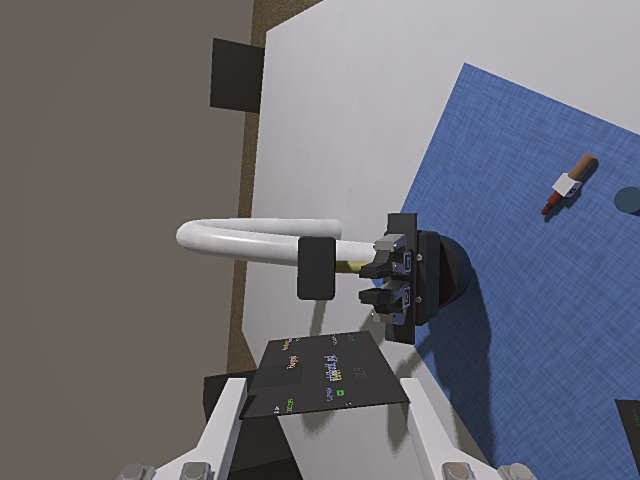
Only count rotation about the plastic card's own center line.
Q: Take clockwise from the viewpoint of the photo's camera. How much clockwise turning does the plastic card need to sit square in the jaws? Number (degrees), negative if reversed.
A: 6
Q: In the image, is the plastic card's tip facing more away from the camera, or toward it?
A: away
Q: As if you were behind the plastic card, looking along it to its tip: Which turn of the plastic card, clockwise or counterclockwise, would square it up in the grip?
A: clockwise
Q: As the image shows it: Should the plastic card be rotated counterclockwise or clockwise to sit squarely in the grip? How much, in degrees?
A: clockwise, 6°
